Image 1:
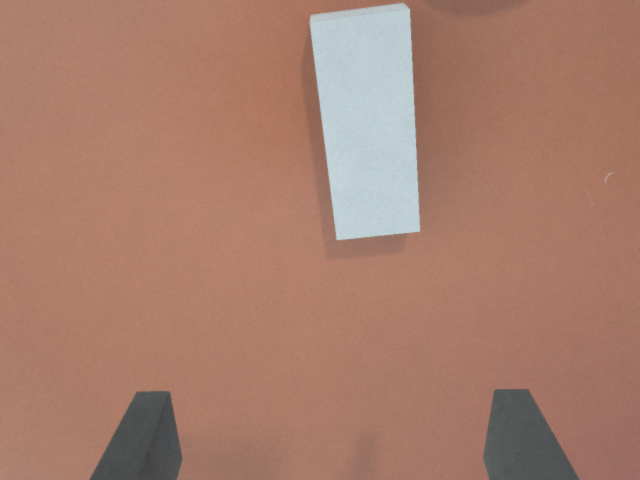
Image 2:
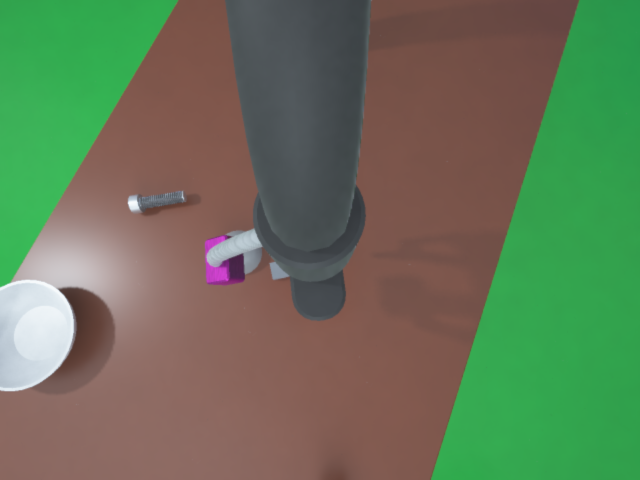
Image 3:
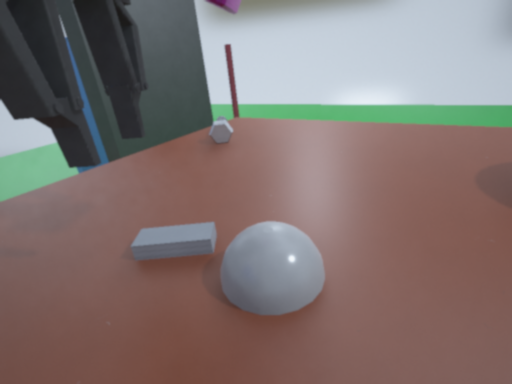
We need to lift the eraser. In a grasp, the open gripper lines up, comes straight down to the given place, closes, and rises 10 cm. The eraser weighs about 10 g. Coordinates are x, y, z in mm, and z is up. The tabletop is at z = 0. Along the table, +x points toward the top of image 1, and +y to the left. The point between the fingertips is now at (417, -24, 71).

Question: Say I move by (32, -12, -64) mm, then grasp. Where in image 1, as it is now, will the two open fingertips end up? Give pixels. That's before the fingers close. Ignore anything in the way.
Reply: (272, 127) and (491, 124)

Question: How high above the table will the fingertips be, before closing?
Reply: 7 mm

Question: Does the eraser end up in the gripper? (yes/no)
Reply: yes
